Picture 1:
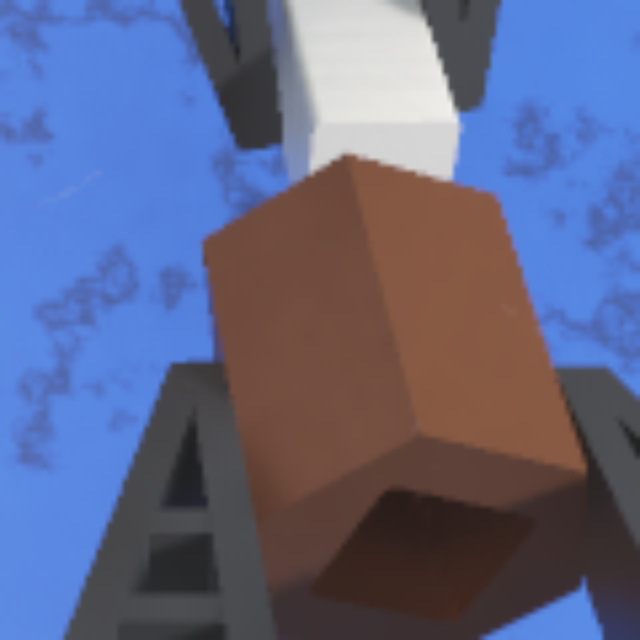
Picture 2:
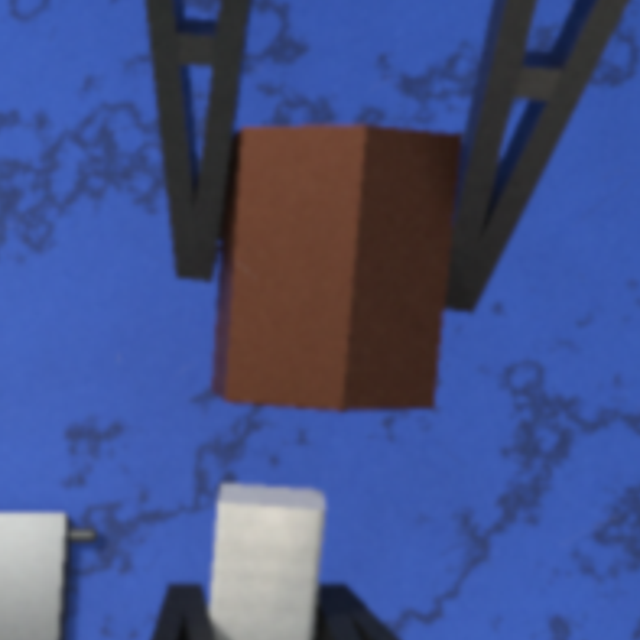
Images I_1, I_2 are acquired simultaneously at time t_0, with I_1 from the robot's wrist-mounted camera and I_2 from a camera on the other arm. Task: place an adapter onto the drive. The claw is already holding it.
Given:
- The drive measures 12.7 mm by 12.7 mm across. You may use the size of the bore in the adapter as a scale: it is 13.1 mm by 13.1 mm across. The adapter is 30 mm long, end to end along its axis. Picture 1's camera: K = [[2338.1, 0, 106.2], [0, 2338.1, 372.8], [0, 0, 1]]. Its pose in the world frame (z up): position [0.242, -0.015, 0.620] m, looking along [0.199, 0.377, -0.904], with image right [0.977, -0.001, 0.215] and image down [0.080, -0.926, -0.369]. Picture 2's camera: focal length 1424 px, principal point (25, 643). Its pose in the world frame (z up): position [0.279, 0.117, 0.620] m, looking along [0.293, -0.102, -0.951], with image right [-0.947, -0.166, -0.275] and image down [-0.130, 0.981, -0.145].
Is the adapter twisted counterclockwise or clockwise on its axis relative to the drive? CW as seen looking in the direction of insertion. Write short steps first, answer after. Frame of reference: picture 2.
Across its leading end, its midline runs from (217, 393) to (426, 409)
Matched to the drive, that would run from (208, 396) to (430, 406)
So it's rolled about 21° clockwise
Answer: Clockwise
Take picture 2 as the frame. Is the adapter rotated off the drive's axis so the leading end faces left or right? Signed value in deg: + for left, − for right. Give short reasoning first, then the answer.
Leading end at (318, 401)
30 mm back along its center line: (339, 137)
If it were straight, that would be at (344, 136)
The difference has a component of 4.7 px left
At about 8.91 px/mm, that's 4.7 / 8.91 = 0.5 mm
Its rear end leans asin(0.5 / 30) = 1° that way, so its leading end points right
Answer: -1
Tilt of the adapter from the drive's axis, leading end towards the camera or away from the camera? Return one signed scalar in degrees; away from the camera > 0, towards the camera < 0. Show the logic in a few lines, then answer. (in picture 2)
If it were straight, the adapter would be seen about 83° from end-on
It's seen about 85° from end-on
Its rear end leans 85 - 83 = 2° away from the camera, so its leading end points towards the camera
Answer: -2
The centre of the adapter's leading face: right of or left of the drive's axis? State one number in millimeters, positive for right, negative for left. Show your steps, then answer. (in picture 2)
Leading end at (318, 401), drive at (271, 496)
Gap along the axis ≈ 11.9 mm
Pushed straight on, it lands at (308, 498)
Its miss has a component of 36.8 px right
Scale that way ≈ 8.27 px/mm
Offset = 36.8 / 8.27 = 4.4 mm
Answer: 4.4
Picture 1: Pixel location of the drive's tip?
(379, 180)
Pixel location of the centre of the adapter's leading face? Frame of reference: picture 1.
(351, 275)
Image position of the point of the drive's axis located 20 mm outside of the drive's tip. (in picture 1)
(422, 337)
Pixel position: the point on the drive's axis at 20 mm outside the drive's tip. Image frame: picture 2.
(286, 330)
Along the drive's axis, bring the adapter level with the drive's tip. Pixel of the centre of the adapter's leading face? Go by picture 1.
(328, 184)
